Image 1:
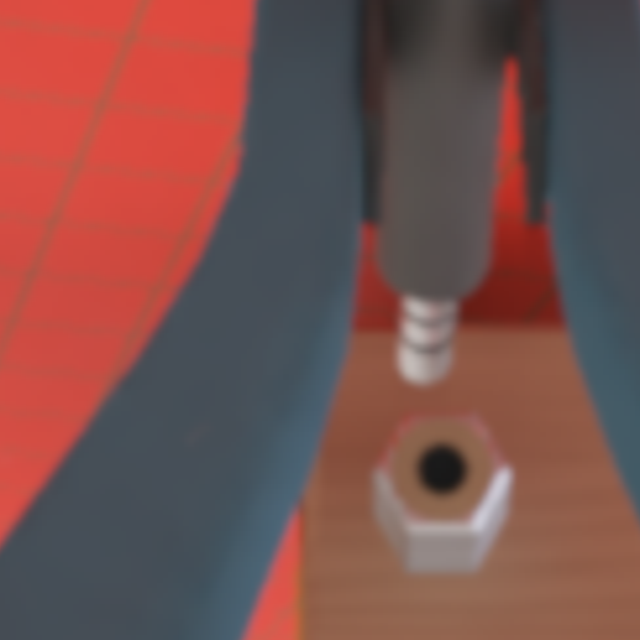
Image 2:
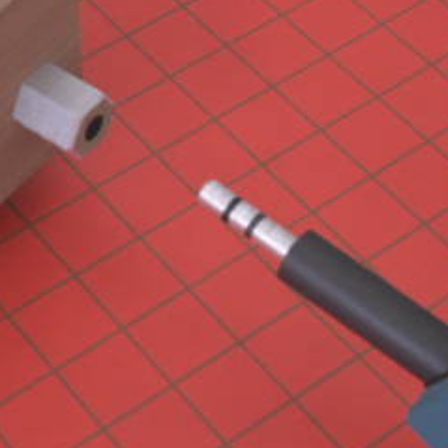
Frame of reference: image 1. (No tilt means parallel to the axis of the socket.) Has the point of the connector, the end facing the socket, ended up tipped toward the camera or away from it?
Toward the camera

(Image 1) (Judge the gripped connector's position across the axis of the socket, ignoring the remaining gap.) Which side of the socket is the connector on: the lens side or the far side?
the far side

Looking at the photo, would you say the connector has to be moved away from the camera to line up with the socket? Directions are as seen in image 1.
No

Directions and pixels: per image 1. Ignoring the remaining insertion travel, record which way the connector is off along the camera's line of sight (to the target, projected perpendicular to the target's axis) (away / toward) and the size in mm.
Away, 2 mm

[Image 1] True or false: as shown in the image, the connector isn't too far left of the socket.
False

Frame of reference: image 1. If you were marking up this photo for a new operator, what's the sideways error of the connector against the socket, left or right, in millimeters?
Left, 1 mm

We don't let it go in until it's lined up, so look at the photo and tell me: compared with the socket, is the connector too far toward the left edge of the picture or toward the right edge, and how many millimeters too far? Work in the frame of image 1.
Toward the left edge, 1 mm
